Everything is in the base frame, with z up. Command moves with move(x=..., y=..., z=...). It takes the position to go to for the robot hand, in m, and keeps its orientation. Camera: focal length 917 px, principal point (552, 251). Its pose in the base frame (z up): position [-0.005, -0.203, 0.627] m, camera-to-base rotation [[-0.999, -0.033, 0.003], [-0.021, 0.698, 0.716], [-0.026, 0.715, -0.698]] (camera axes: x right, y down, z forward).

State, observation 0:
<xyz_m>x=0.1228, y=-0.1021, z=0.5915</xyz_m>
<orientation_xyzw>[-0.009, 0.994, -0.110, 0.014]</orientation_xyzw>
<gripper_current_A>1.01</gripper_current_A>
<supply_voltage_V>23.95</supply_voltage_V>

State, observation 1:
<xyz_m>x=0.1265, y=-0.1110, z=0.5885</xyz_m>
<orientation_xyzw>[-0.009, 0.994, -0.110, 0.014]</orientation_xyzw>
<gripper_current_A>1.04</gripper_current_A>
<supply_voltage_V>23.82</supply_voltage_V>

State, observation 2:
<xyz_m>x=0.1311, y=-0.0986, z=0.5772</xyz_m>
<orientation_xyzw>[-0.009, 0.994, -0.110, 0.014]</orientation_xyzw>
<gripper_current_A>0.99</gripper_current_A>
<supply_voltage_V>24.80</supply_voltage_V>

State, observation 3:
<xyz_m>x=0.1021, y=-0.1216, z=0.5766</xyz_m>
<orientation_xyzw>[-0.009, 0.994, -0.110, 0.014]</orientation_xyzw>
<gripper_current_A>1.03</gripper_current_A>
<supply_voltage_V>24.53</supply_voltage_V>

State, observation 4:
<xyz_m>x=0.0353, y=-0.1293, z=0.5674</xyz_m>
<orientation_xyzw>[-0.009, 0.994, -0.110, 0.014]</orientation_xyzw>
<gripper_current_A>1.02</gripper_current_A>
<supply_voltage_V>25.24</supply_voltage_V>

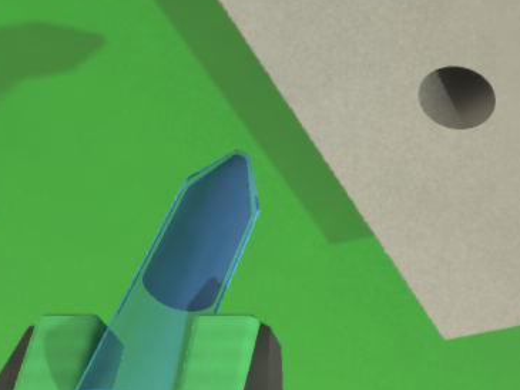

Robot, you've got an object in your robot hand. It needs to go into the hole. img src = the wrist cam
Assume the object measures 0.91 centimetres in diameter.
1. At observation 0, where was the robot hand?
x=0.1228, y=-0.1021, z=0.5915

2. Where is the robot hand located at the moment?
x=0.0353, y=-0.1293, z=0.5674

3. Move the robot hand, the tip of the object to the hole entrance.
move(x=0.0089, y=-0.1341, z=0.5606)

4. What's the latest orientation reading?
[-0.009, 0.994, -0.110, 0.014]
